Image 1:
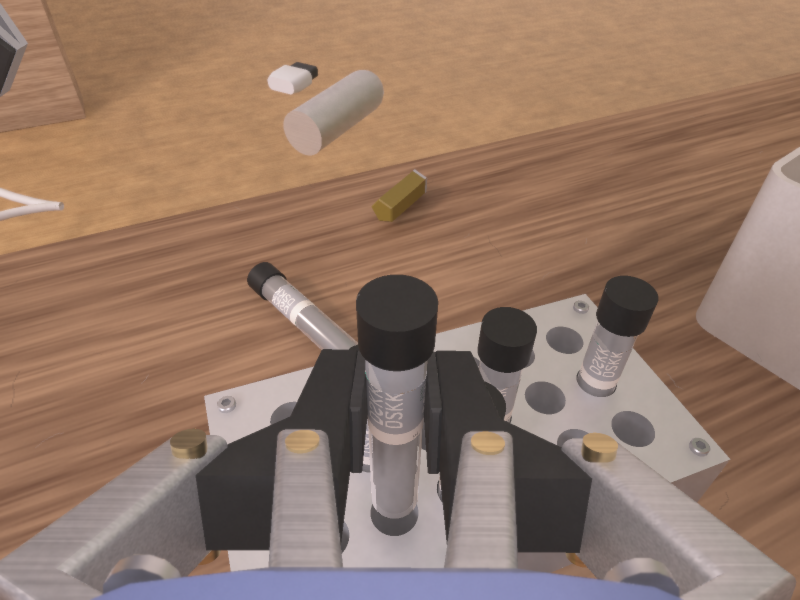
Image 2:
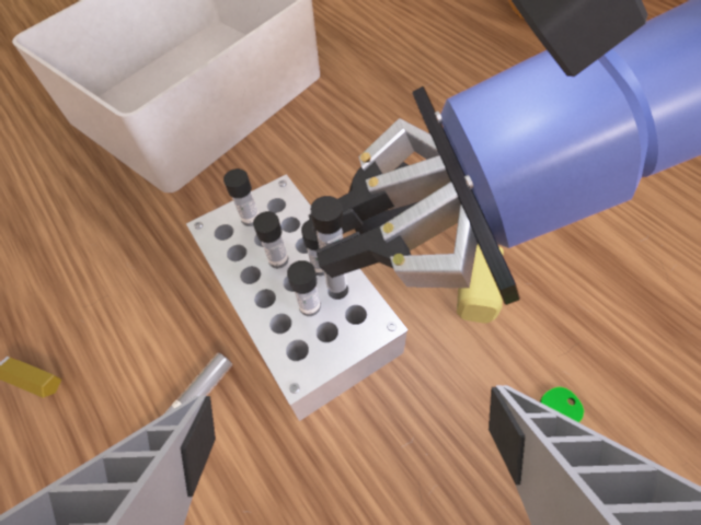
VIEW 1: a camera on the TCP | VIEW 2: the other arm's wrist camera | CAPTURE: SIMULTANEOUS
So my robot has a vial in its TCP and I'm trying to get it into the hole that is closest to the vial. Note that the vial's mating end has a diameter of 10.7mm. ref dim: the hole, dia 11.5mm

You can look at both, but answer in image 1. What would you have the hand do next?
It's lined up and straight, so slide it straight in.
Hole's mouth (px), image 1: (394, 512)
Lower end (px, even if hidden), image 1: (394, 498)
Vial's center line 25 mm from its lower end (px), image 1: (395, 437)
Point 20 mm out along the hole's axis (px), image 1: (395, 468)
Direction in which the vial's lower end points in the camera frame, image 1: [-0.02, 0.73, 0.69]
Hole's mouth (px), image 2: (338, 290)
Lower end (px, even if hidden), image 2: (336, 284)
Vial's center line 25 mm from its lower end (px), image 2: (333, 258)
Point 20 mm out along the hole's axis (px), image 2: (335, 270)
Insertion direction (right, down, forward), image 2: [0.04, 0.52, 0.85]
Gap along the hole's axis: 6.3 mm
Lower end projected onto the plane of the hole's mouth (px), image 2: (337, 290)
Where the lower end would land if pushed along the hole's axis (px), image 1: (394, 511)
